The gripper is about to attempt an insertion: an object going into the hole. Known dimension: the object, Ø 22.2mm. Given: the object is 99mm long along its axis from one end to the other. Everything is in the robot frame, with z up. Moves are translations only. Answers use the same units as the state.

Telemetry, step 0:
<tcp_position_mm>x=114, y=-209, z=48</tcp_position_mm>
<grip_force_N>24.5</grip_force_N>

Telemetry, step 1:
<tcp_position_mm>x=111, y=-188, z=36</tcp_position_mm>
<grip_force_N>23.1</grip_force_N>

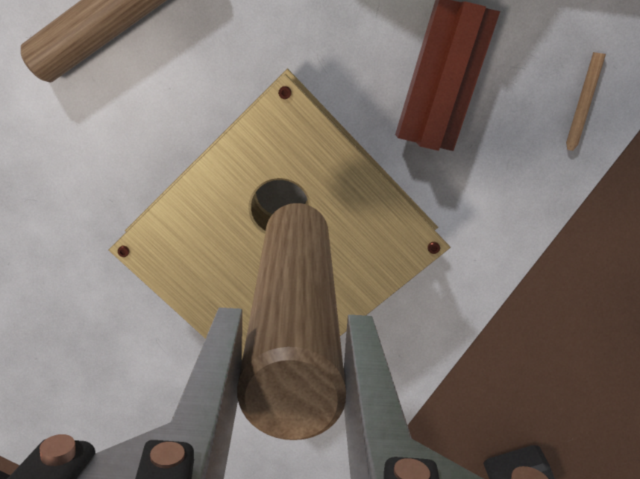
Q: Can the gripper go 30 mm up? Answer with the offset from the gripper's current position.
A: x=0, y=0, z=30

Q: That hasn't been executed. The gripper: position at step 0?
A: x=114, y=-209, z=48

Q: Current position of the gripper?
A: x=111, y=-188, z=36
